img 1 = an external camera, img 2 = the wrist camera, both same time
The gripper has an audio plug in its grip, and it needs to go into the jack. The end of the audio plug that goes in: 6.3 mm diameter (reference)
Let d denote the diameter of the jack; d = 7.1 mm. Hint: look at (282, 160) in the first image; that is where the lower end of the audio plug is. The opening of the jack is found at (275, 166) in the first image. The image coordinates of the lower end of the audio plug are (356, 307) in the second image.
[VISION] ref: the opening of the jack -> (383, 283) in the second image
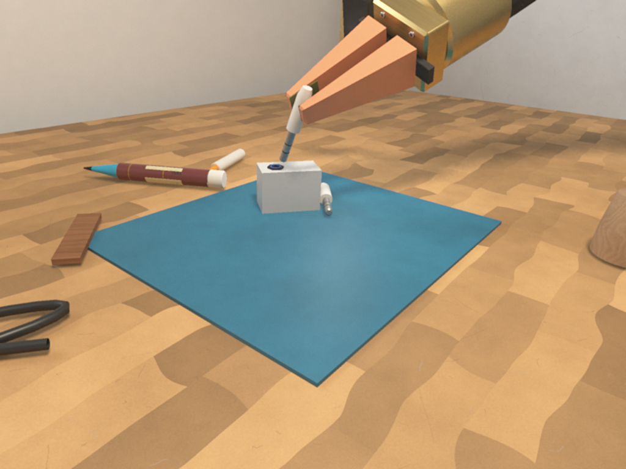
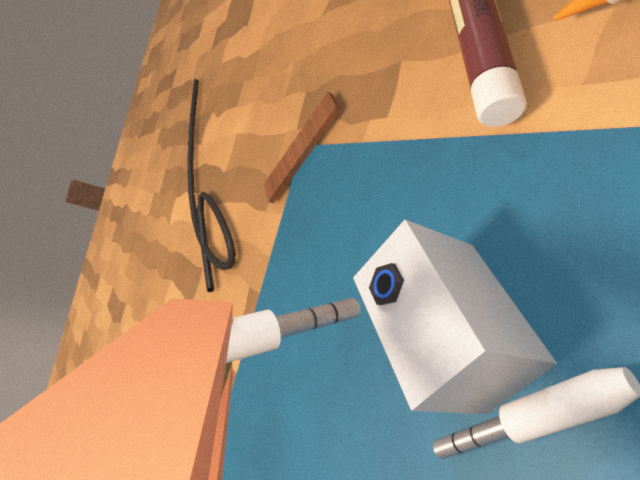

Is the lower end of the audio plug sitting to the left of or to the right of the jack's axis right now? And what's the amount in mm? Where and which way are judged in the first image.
right, 5.9 mm
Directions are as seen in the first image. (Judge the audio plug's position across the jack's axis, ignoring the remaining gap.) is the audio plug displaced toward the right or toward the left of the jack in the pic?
toward the right
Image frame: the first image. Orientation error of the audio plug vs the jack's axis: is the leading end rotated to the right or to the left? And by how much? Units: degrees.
left, 15.4 deg
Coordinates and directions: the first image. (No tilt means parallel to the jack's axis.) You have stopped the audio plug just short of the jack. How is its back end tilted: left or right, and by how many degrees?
Right, 15.4°
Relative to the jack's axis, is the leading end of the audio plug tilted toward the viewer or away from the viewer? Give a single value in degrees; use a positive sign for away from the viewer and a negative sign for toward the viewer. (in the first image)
+15.9
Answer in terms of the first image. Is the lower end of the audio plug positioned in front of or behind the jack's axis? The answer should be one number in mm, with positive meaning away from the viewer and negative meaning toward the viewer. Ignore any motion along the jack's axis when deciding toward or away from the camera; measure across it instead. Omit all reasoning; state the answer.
-7.6
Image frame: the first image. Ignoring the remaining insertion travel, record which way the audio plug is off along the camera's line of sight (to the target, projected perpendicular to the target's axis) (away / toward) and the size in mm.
Toward, 7.6 mm
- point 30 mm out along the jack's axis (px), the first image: (275, 131)
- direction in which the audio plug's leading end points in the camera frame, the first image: [-0.32, 0.72, 0.61]
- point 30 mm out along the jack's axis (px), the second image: (309, 264)
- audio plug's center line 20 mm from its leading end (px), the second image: (301, 321)
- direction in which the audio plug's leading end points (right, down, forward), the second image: [0.85, -0.14, 0.51]
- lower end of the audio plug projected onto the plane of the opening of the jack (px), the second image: (372, 310)
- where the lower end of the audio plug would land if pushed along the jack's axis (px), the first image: (282, 169)
